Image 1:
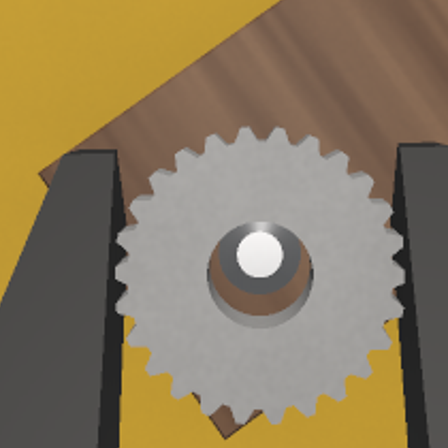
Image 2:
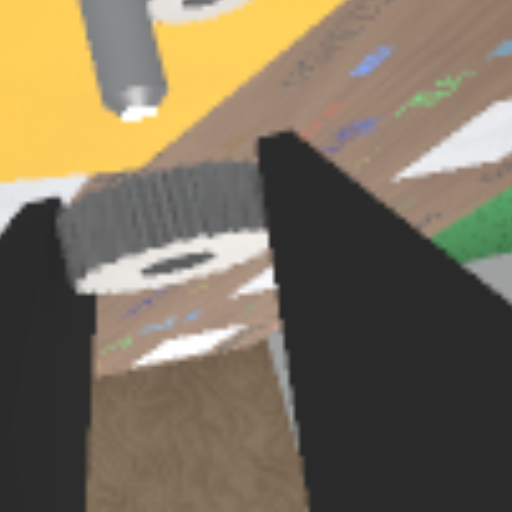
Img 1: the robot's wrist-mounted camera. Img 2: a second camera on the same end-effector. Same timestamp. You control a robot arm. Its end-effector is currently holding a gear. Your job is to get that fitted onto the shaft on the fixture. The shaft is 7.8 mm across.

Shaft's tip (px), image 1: x=259, y=254
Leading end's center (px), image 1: x=259, y=265
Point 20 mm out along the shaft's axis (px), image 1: x=260, y=277
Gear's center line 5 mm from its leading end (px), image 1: x=260, y=271
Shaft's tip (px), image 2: x=139, y=112
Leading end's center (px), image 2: x=160, y=196
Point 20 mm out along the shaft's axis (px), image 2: x=181, y=279
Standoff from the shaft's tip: 10 mm
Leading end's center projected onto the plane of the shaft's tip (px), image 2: x=139, y=112
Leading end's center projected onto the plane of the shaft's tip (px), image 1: x=259, y=254
